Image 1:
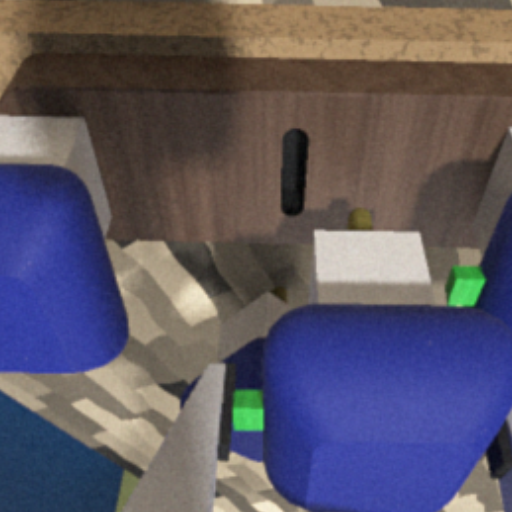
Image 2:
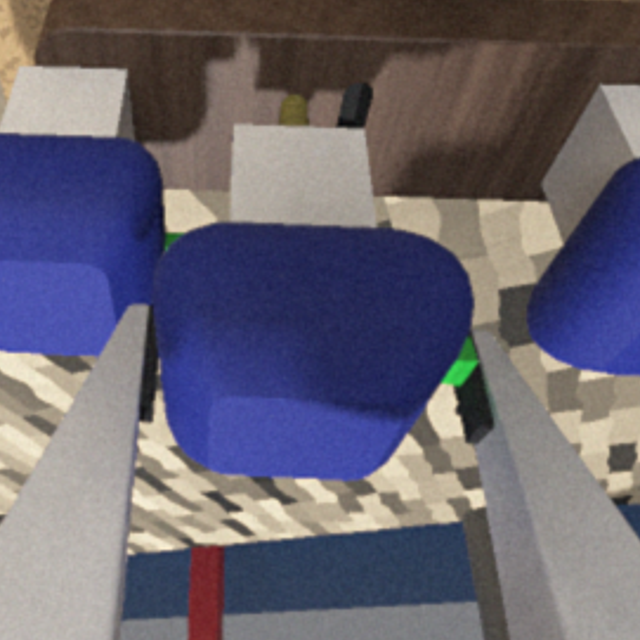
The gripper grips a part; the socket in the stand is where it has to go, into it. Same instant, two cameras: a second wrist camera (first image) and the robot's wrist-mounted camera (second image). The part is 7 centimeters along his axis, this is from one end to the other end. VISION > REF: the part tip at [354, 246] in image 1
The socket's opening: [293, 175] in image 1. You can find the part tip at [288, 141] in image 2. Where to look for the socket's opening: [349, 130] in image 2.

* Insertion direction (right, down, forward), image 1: [0.02, -0.81, 0.58]
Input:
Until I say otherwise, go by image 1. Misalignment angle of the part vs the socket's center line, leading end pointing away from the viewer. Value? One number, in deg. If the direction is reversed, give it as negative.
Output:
1
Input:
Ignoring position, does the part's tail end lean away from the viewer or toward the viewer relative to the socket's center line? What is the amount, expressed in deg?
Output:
Toward, 1°
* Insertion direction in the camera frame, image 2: [0.04, -0.83, 0.56]
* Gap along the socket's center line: 16.5 mm
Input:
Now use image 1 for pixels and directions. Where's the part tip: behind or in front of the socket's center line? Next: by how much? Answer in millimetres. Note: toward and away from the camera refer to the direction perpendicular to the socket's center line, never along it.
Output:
Behind, 12.0 mm
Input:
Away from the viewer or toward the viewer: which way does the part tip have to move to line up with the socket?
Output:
Toward
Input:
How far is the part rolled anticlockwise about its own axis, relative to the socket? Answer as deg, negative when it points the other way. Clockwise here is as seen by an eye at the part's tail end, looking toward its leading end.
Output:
0
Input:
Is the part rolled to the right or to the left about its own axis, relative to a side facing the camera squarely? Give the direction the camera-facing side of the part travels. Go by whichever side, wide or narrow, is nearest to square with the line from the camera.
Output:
Right
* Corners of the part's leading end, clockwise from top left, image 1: [349, 208], [371, 208], [358, 279], [339, 279]
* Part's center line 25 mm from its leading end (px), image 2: [291, 229]
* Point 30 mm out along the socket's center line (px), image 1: [293, 250]
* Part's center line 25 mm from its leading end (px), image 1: [362, 314]
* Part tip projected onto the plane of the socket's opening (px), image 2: [285, 93]
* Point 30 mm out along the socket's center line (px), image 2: [361, 222]
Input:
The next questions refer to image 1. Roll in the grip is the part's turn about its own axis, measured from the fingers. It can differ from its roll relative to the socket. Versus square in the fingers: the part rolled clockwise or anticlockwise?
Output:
Anticlockwise
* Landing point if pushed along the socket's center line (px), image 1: [350, 207]
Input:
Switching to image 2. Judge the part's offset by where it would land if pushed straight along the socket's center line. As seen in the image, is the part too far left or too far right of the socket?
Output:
Too far left
